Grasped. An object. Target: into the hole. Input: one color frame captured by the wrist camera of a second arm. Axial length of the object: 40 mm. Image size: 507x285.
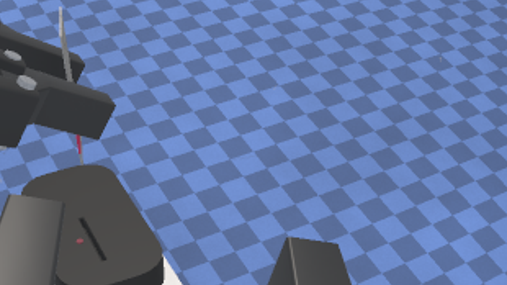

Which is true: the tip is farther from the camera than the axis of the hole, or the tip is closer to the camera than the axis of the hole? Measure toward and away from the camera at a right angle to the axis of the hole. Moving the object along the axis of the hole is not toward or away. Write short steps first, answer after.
Tip at [81, 146], hole at [92, 238]
Gap along the axis ≈ 21.9 mm
Pushed straight in, it lands at [89, 206]
Its miss has a component of 31.7 px farther from the camera
Scale that way ≈ 2.04 px/mm
Offset = 31.7 / 2.04 = 15.5 mm
So: farther

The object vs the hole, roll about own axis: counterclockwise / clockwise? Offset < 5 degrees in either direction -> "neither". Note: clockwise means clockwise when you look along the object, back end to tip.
clockwise

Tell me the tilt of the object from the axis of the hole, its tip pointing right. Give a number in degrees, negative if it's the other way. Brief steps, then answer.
Tip at [81, 146]
30 mm back along its center line: [65, 53]
If it were straight, that would be at [69, 53]
The difference has a component of 3.5 px left
At about 3.67 px/mm, that's 3.5 / 3.67 = 1.0 mm
Its back end leans asin(1.0 / 30) = 2° that way, so its tip points right
So: 2

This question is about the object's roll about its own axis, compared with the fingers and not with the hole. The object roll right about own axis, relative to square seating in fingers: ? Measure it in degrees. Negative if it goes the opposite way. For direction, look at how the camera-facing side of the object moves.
-16
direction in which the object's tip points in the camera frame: [0.09, 0.83, 0.54]
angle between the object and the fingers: 56 degrees
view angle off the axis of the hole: 52 degrees
